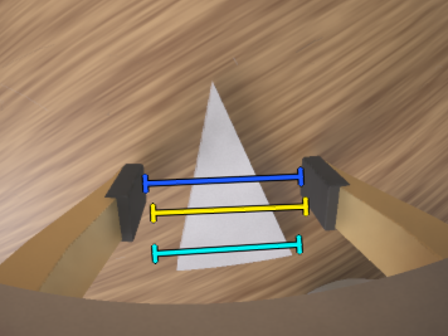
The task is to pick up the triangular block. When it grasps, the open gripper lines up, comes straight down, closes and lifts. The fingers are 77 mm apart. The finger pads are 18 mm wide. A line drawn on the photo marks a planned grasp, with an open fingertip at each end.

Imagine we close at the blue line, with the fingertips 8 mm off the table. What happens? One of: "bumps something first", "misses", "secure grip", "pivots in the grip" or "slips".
secure grip
